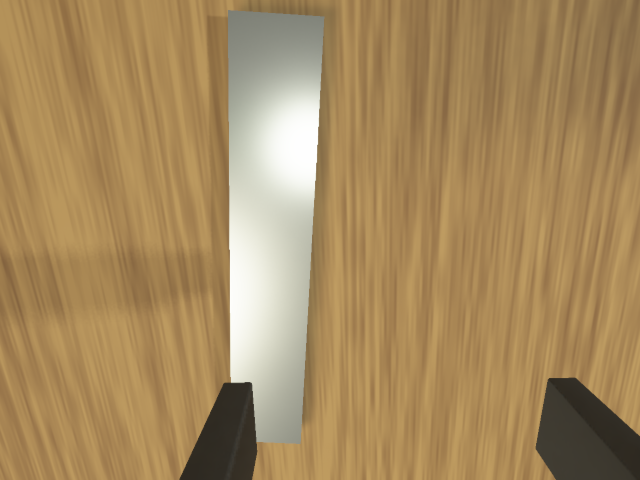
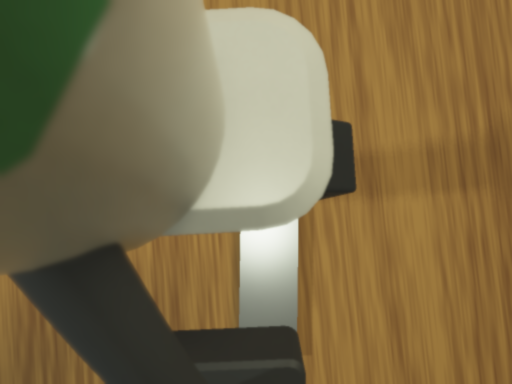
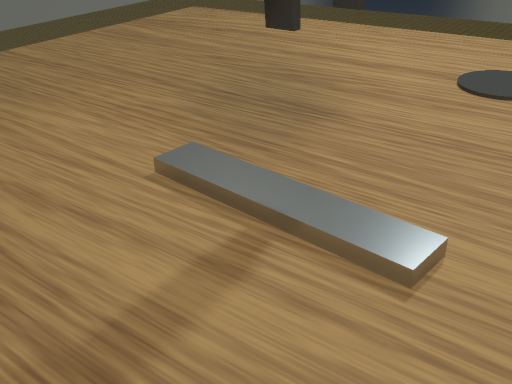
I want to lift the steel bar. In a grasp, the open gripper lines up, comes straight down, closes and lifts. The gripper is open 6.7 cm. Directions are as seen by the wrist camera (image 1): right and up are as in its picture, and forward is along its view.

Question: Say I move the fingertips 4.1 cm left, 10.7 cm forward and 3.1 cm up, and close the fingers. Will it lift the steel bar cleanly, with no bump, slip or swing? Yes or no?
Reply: Yes

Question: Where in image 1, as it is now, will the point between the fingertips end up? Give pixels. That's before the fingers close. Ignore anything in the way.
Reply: (274, 259)
